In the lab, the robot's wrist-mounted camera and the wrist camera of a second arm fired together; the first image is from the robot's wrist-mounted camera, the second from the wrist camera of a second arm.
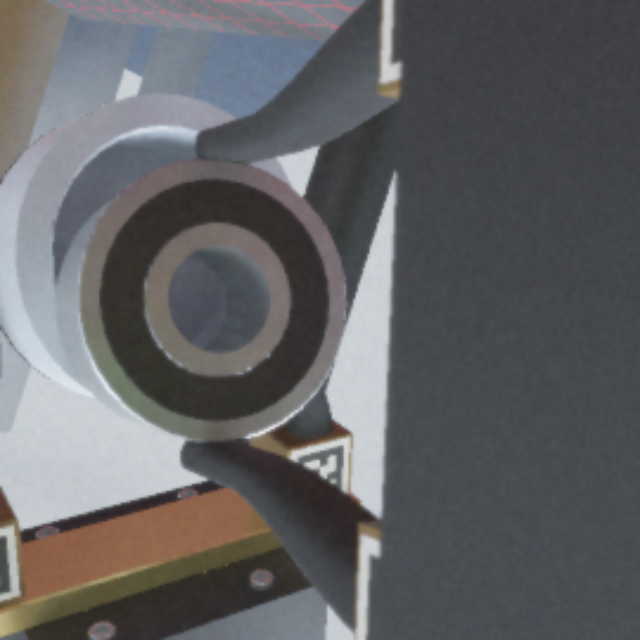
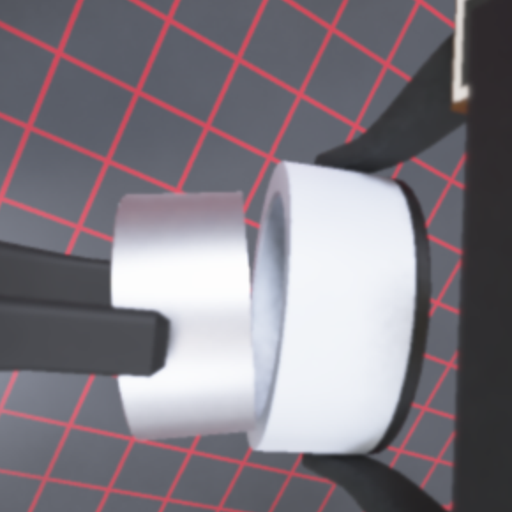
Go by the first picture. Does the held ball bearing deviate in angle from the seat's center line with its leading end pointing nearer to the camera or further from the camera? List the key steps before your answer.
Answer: Leading end at (182, 304)
10 mm back along its center line: (200, 302)
If it were straight, that would be at (209, 306)
The difference has a component of 8.8 px nearer to the camera
At about 5.55 px/mm, that's 8.8 / 5.55 = 1.6 mm
Its rear end leans asin(1.6 / 10) = 9° that way, so its leading end points further from the camera
Answer: Further

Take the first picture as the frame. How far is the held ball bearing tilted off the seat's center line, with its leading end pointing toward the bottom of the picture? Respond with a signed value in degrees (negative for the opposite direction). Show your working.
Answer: Leading end at (182, 304)
10 mm back along its center line: (200, 302)
If it were straight, that would be at (209, 306)
The difference has a component of 4.5 px toward the top of the picture
At about 6.22 px/mm, that's 4.5 / 6.22 = 0.7 mm
Its rear end leans asin(0.7 / 10) = 4° that way, so its leading end points toward the bottom of the picture
Answer: 4

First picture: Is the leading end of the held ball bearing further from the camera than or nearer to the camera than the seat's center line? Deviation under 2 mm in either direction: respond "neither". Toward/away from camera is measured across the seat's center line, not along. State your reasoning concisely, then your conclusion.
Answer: The first picture: leading end at (182, 304), seat at (174, 254)
The second picture: leading end at (248, 311), seat at (264, 304)
Let g be the gap along the axis, d the offset away from the first picture's camera, and s the offset downward in the first picture
s ≈ 8.8 mm
In the first picture it looks 0.8 mm out along the axis: 0.43 g + 0.9 d - 0.06 s = 0.8
In the second picture it looks 2.7 mm out along the axis: 0.99 g - 0.02 d - 0.13 s = 2.7
Solving: g = 3.9 mm, d = -0.4 mm
Answer: neither

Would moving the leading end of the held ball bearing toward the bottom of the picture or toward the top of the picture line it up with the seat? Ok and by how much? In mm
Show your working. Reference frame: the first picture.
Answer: Leading end at (182, 304), seat at (174, 254)
Gap along the axis ≈ 3.9 mm
Pushed straight in, it lands at (172, 304)
Its miss has a component of 50.2 px toward the bottom of the picture
Scale that way ≈ 5.72 px/mm
Offset = 50.2 / 5.72 = 8.8 mm
Answer: Up, 8.8 mm
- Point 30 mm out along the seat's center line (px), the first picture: (263, 249)
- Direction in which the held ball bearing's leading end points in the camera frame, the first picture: [-0.37, 0.07, 0.93]
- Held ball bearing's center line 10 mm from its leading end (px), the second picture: (191, 314)
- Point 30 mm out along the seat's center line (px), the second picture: (101, 289)
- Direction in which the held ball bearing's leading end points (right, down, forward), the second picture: [0.98, -0.05, 0.17]
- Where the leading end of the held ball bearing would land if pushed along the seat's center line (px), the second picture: (269, 313)

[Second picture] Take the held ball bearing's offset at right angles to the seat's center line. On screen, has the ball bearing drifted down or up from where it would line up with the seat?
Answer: Down

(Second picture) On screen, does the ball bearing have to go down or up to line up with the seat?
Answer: Up

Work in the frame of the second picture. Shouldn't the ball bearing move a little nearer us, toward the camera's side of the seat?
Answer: No

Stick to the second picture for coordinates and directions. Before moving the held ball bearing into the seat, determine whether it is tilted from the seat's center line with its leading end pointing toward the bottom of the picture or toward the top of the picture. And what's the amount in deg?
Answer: Up, 8°

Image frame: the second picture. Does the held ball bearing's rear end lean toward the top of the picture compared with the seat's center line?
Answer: No

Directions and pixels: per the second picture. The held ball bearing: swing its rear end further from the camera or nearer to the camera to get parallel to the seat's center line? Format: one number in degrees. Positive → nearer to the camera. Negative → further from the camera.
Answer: 5

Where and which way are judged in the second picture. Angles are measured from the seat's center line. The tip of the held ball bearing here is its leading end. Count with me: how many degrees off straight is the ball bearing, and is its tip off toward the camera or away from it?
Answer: 5 degrees, toward the camera.
